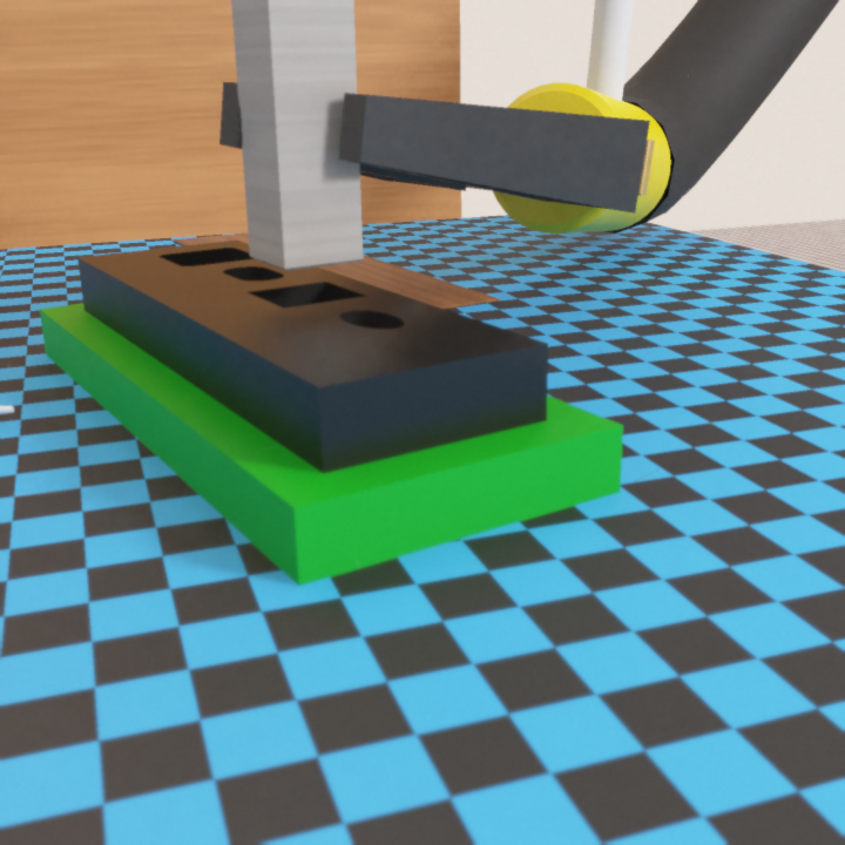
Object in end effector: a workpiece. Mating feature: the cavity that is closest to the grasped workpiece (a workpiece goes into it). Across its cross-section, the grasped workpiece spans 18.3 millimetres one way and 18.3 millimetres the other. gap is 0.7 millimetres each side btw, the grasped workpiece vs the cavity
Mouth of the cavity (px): (306, 294)
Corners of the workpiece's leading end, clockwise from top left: (253, 259), (323, 250), (359, 261), (286, 270)
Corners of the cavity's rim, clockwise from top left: (246, 292), (326, 281), (367, 296), (283, 308)
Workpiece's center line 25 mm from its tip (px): (299, 141)
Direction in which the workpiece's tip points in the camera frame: [0.02, 0.94, 0.33]
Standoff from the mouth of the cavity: 7 mm
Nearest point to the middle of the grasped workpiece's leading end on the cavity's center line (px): (304, 260)
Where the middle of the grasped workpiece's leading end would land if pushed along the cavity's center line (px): (307, 293)

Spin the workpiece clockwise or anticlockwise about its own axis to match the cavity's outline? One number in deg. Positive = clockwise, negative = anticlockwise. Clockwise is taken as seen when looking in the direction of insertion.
0.0

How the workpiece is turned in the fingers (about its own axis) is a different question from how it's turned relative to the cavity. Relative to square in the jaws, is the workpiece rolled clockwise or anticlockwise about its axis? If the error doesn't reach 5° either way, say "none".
Clockwise
